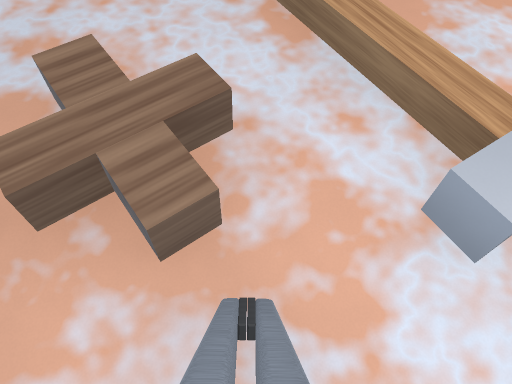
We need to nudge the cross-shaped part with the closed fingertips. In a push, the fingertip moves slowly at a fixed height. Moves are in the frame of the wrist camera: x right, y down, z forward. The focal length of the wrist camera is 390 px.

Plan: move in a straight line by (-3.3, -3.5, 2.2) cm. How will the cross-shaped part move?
It slides along with almost no turn.

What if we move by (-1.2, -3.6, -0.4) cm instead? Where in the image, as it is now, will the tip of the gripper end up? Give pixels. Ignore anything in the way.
(208, 192)

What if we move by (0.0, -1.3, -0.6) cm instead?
(246, 266)

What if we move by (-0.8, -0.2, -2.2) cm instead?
(214, 321)

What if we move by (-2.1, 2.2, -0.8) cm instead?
(178, 383)
